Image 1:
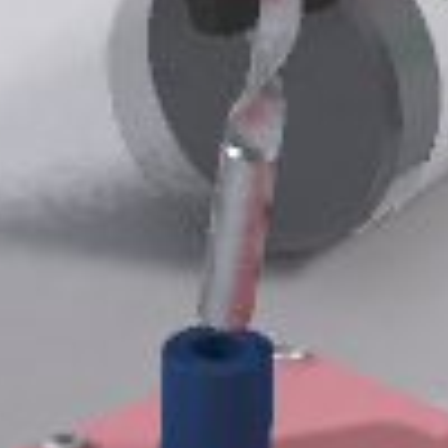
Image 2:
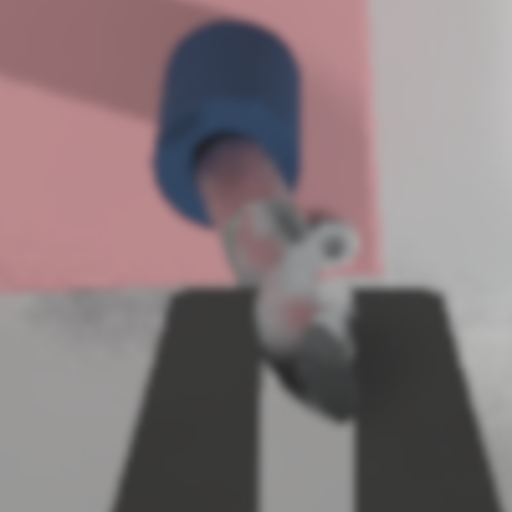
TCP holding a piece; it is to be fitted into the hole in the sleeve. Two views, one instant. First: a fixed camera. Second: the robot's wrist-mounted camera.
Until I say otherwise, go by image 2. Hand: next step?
Swing the piece's rear end 6° left and 17° to the far side, pivoting on its leading end. Shift the piece 0.0009 m left and 0.0023 m to the far side. Then slide it straight in.
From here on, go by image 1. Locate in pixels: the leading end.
(224, 315)
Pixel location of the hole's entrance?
(218, 346)
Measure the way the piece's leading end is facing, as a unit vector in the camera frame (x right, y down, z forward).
[-0.15, 0.84, 0.53]
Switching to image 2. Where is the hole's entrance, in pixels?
(226, 167)
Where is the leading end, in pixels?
(235, 174)
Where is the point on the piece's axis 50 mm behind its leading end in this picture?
(299, 310)
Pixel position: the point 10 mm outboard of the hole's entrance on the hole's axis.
(223, 218)
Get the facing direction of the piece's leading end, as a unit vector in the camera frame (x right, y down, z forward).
[-0.13, -0.01, 0.99]
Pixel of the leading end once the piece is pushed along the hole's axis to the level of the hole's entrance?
(236, 146)
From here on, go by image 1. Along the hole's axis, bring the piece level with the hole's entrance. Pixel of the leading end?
(223, 354)
